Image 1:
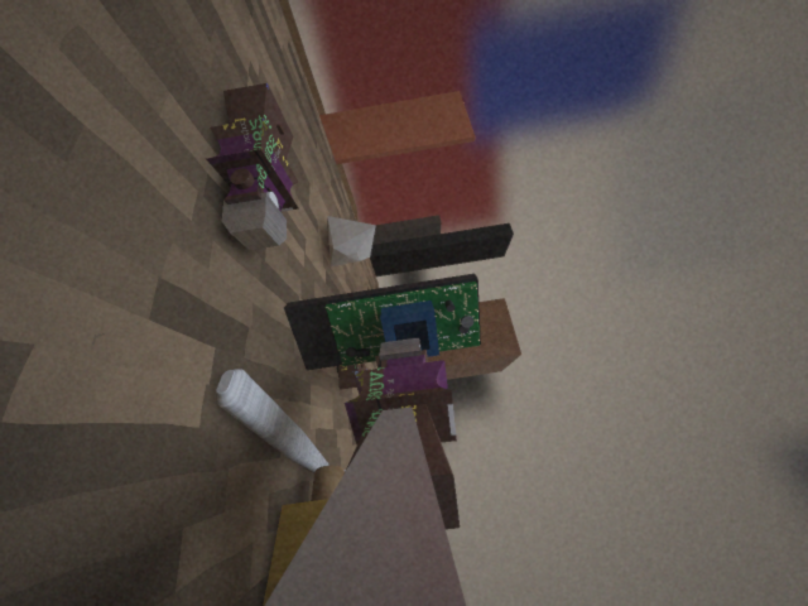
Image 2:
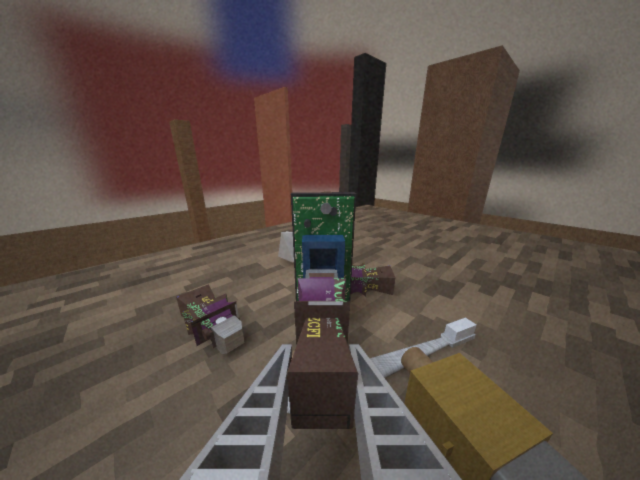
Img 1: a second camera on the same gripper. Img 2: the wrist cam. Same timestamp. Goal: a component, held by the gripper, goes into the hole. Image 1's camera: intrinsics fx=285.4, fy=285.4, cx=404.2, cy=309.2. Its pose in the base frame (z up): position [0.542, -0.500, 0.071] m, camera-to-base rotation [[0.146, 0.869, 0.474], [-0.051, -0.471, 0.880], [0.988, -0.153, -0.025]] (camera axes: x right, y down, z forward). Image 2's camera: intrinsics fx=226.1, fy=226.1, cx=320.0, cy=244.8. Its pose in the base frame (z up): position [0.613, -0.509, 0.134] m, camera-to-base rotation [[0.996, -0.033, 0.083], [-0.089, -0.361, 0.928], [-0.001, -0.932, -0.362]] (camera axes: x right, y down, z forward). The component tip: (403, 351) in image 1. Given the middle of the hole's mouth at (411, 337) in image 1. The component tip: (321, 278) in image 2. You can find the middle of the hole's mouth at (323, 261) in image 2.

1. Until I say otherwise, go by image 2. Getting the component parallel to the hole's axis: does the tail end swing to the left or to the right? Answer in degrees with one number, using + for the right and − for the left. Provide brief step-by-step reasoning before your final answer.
Tip at (321, 278)
50 mm back along its center line: (322, 344)
If it were straight, that would be at (326, 340)
The difference has a component of 4.6 px to the left
At about 2.45 px/mm, that's 4.6 / 2.45 = 1.9 mm
Its tail end leans asin(1.9 / 50) = 2° that way, so its tip points to the right
=> 2

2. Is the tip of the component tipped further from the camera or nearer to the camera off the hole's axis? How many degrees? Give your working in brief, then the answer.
Tip at (321, 278)
50 mm back along its center line: (322, 344)
If it were straight, that would be at (326, 340)
The difference has a component of 3.3 px further from the camera
At about 1.9 px/mm, that's 3.3 / 1.9 = 1.7 mm
Its tail end leans asin(1.7 / 50) = 2° that way, so its tip points nearer to the camera
=> Nearer, 2°

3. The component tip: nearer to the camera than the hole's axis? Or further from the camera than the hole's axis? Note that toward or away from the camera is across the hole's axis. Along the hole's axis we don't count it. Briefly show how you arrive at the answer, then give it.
Image 2: tip at (321, 278), hole at (323, 261)
Image 1: tip at (403, 351), hole at (411, 337)
Let g be the gap along the axis, d the offset away from image 2's camera, and s the offset to the right in image 2
s ≈ -2.3 mm
In image 2 it looks 10.7 mm out along the axis: 0.43 g + 0.9 d + 0.02 s = 10.7
In image 1 it looks -4.8 mm across the axis (right is positive): -0.99 d + 0.12 s = -4.8
Solving: g = 15.4 mm, d = 4.6 mm
=> Further
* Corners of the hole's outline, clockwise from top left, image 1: (391, 325), (426, 320), (430, 349), (397, 354)
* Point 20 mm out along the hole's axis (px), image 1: (413, 359)
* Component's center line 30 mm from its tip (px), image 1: (402, 393)
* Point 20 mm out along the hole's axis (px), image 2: (325, 275)
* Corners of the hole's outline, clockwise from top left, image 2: (309, 248), (337, 248), (336, 273), (310, 273)
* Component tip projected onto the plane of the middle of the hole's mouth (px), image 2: (320, 267)
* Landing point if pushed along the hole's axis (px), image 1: (401, 335)

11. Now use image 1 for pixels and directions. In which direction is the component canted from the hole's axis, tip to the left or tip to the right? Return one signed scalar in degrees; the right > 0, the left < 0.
2

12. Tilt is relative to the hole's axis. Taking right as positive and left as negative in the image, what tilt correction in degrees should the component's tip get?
-2°
